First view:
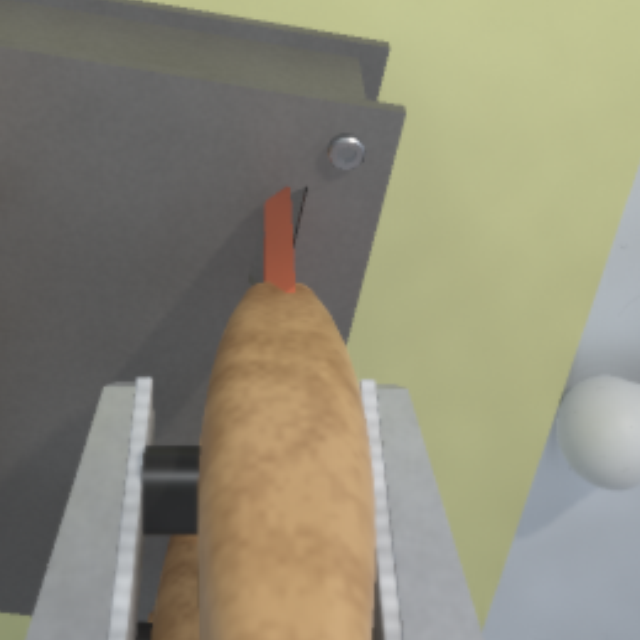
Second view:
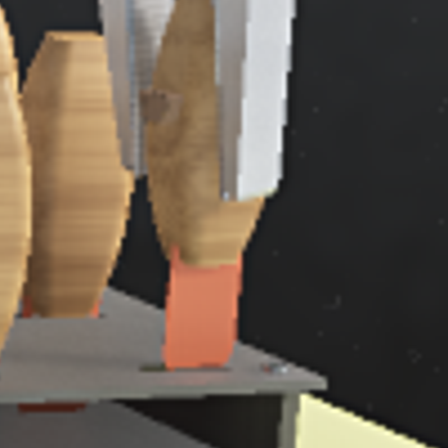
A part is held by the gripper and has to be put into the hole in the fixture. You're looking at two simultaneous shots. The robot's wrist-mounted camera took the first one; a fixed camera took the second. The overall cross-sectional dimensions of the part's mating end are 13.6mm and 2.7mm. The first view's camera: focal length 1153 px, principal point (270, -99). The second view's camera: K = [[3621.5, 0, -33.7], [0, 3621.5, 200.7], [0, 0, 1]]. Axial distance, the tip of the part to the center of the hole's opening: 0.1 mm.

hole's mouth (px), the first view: (274, 246)
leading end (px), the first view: (275, 229)
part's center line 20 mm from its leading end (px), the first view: (279, 354)
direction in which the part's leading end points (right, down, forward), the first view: [-0.01, -0.32, 0.95]
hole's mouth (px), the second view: (178, 366)
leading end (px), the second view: (191, 364)
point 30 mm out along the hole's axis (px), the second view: (196, 167)
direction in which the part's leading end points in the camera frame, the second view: [-0.08, 0.98, 0.17]
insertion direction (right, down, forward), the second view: [-0.08, 0.98, 0.17]
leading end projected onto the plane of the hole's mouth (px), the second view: (191, 365)
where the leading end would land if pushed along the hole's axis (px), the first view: (275, 228)

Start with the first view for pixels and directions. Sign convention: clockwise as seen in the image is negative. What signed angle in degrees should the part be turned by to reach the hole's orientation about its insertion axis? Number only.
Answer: -9

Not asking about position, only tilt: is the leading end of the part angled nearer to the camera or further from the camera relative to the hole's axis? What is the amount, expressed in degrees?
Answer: 0°

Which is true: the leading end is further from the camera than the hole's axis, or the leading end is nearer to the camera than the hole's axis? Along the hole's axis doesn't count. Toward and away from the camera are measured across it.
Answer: nearer

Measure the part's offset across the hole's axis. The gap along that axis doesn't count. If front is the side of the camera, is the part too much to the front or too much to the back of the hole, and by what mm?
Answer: Too much to the front, 2.4 mm.
